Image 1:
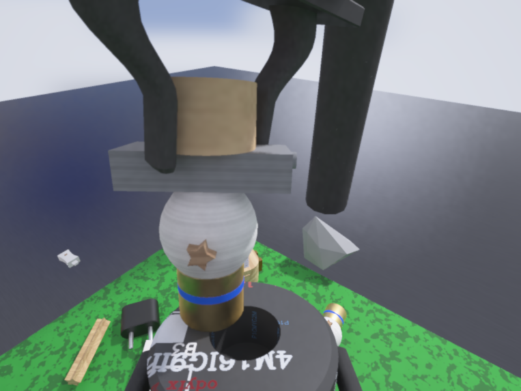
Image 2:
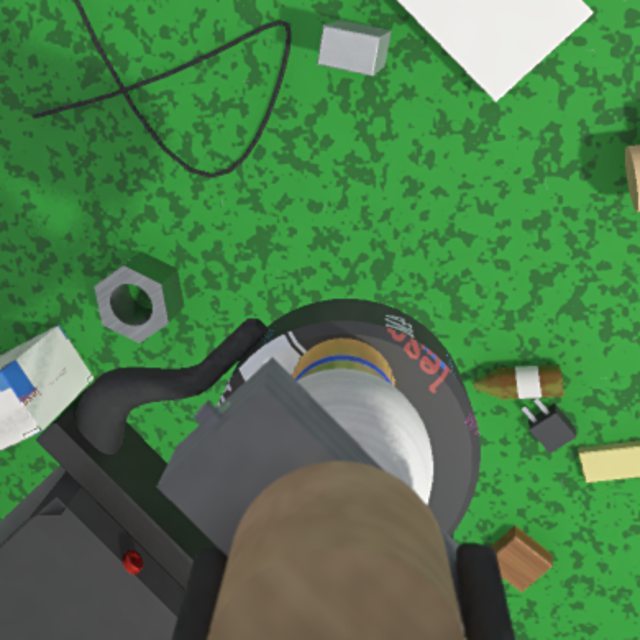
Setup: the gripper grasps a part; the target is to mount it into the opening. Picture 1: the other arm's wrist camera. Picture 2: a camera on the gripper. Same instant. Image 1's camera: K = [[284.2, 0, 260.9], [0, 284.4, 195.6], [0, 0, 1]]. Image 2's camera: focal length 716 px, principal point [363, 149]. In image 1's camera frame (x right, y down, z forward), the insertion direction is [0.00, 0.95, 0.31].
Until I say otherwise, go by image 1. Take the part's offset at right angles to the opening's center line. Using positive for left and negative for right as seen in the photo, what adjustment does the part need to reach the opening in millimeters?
-11.2 mm

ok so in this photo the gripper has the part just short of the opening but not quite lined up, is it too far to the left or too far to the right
too far to the left

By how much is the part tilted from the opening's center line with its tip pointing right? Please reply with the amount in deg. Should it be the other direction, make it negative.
-1.3

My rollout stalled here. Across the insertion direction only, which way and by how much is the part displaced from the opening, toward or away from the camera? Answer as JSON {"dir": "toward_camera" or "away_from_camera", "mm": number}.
{"dir": "away_from_camera", "mm": 11.1}

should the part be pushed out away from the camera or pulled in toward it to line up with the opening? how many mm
pulled in toward the camera, 11.1 mm
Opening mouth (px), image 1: [245, 330]
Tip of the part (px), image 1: [212, 309]
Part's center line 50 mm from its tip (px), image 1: [208, 177]
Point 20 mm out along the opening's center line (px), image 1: [244, 279]
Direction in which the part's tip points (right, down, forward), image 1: [-0.03, 0.95, 0.30]
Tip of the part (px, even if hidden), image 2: [342, 387]
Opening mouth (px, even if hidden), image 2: [348, 456]
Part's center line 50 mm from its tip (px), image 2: [339, 523]
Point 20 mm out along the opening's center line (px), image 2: [346, 507]
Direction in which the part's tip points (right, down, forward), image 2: [-0.02, -0.07, 1.00]
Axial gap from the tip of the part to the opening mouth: 0.4 mm
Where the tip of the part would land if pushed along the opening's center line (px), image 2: [342, 387]
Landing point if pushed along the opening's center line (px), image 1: [212, 310]
